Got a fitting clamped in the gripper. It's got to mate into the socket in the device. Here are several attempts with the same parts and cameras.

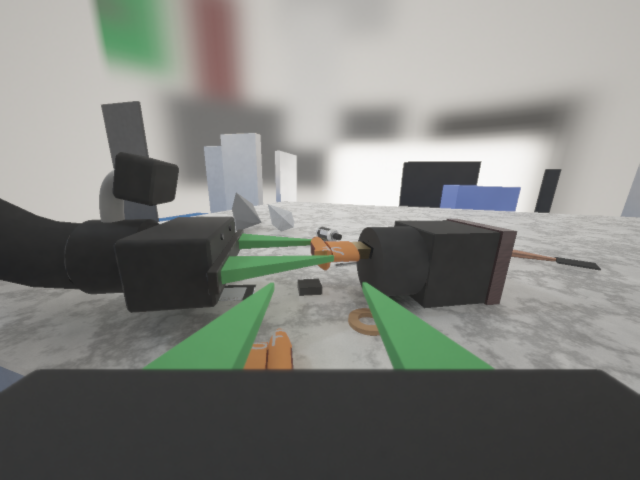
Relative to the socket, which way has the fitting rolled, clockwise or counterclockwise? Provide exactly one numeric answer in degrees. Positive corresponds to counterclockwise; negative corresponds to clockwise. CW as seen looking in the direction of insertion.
0

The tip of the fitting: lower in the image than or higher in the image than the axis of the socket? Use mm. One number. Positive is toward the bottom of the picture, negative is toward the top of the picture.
0.0

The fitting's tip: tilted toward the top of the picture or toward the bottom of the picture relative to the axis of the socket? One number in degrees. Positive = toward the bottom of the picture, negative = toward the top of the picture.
0

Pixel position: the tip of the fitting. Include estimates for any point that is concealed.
(365, 250)

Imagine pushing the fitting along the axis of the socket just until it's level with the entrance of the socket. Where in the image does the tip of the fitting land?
(367, 250)

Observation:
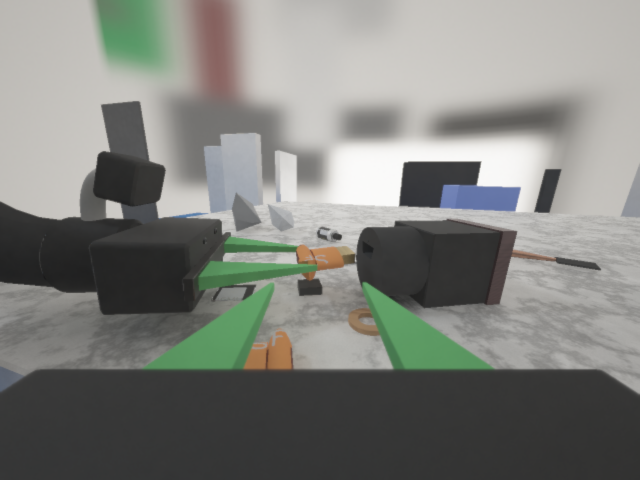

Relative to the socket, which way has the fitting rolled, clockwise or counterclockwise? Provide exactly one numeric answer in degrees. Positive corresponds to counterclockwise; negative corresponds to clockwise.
0

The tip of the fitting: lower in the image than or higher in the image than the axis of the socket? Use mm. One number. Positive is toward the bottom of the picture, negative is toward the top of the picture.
3.6

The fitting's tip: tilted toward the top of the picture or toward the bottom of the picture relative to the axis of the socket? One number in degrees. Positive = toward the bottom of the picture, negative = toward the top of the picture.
-5

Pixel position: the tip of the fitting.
(351, 254)

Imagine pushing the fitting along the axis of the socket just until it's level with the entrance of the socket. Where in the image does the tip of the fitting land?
(366, 254)

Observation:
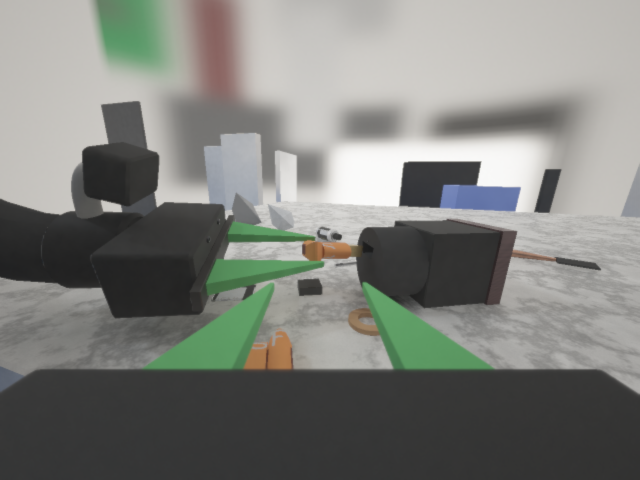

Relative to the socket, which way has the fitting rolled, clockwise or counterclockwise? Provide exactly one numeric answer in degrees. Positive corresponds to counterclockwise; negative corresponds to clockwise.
13

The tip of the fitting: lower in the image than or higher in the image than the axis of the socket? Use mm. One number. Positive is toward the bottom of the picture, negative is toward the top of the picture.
0.2

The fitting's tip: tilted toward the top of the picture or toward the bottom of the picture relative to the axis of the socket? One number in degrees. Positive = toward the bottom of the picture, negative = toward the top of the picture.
2

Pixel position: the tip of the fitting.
(357, 250)

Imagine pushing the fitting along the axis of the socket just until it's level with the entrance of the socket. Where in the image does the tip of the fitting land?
(368, 250)

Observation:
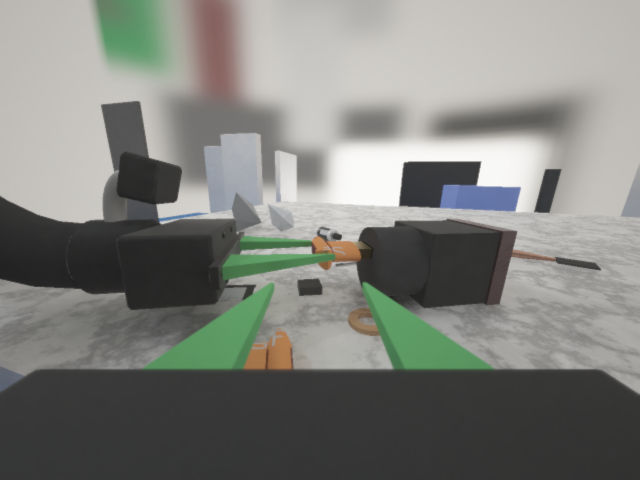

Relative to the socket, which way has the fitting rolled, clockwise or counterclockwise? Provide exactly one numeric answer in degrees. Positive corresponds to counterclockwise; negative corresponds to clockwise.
0

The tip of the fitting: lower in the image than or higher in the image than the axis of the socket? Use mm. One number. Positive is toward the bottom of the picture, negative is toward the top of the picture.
0.0

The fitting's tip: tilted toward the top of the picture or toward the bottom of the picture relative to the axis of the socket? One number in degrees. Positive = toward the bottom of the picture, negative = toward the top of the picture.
0

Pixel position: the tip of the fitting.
(366, 250)

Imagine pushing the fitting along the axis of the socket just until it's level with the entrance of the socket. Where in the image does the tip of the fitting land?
(367, 250)

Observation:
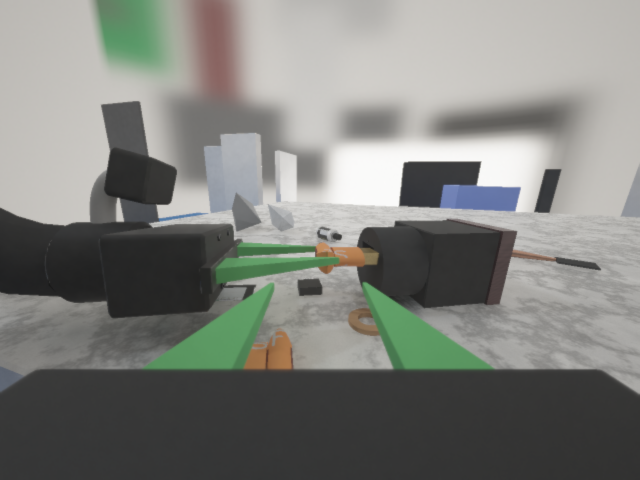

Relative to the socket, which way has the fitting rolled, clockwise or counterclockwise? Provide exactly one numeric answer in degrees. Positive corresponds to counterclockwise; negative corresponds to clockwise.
7

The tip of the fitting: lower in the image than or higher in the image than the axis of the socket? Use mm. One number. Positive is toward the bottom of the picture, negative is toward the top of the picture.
5.5

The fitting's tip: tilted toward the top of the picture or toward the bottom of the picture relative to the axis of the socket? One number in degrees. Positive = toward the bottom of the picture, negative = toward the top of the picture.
2

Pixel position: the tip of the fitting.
(374, 256)

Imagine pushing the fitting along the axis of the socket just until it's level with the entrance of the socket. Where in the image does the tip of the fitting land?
(375, 256)

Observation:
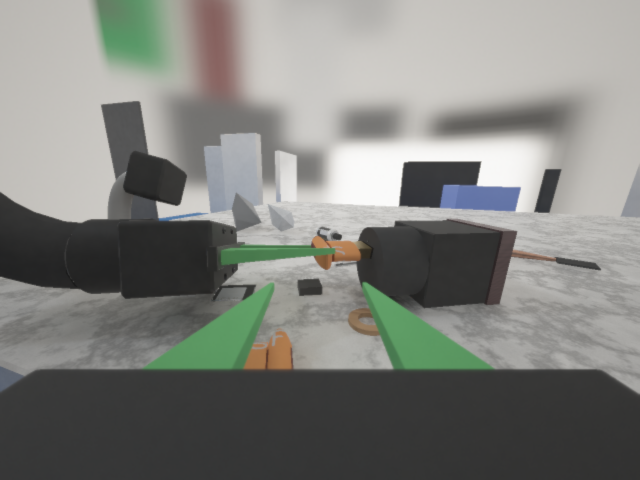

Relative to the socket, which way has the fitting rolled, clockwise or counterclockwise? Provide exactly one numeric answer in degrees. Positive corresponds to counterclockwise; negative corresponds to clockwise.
0

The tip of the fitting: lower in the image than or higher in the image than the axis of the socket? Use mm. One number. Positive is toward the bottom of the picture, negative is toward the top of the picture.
-0.4

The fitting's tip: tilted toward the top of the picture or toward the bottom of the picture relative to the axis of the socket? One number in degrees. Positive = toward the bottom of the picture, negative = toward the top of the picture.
0

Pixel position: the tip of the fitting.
(366, 249)

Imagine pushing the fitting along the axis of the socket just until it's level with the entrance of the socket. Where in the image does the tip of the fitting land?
(367, 249)

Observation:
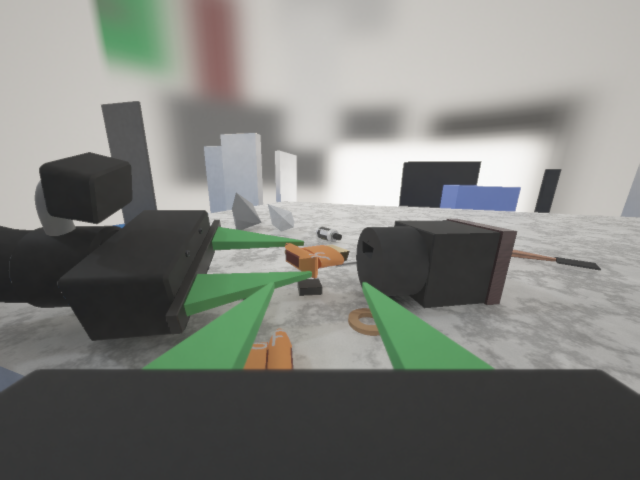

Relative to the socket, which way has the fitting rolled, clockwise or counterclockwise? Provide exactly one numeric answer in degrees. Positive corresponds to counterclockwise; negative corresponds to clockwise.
1

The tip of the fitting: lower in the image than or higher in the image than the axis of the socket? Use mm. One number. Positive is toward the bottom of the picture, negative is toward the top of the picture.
1.5

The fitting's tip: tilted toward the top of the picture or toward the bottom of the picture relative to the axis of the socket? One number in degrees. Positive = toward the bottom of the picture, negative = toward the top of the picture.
-5

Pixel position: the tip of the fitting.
(340, 252)

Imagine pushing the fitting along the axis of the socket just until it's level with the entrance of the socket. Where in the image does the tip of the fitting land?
(365, 251)

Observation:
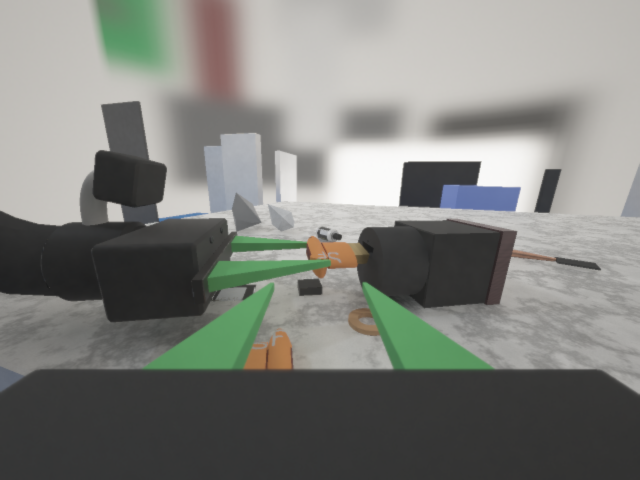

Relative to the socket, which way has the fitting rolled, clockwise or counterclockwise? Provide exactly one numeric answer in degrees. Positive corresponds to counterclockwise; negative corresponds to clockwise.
-8

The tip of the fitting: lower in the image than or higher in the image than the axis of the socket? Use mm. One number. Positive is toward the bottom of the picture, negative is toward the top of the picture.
2.9

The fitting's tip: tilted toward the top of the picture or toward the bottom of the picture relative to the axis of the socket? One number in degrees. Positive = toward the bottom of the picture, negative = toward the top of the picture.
0

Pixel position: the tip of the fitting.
(363, 253)

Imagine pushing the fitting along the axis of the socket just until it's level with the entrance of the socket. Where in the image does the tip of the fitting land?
(371, 253)
